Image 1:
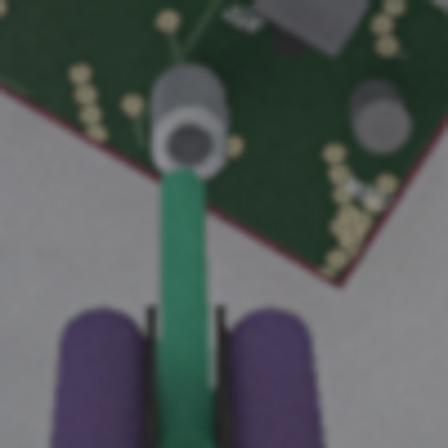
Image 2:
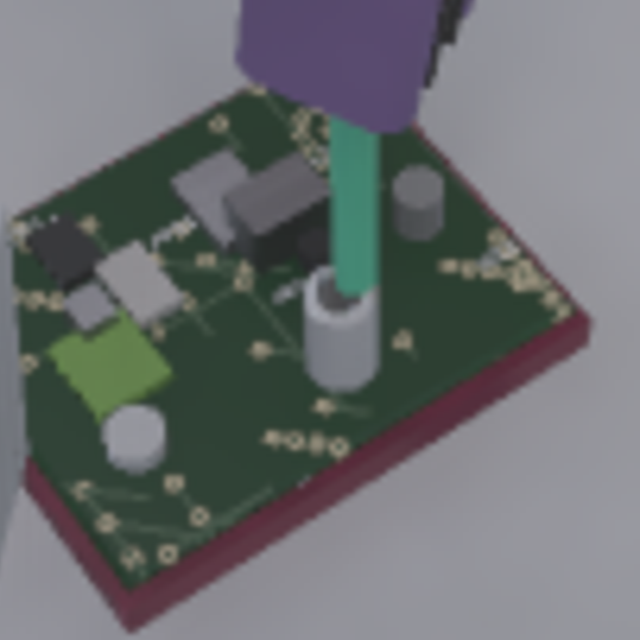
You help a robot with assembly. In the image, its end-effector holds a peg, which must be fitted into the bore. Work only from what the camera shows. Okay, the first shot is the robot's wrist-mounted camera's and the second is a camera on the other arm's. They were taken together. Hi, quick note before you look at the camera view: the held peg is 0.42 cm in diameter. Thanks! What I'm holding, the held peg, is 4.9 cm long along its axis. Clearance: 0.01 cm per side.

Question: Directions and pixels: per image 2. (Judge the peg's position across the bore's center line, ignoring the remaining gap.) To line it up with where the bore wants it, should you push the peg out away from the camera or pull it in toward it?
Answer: Push out
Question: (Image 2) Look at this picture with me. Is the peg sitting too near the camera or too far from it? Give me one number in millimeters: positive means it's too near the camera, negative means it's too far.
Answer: +2 mm
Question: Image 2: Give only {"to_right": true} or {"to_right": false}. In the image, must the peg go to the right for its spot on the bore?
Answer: {"to_right": false}
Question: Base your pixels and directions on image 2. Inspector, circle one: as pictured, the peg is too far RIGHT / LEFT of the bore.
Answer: Right
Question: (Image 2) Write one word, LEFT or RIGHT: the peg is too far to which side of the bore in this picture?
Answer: RIGHT
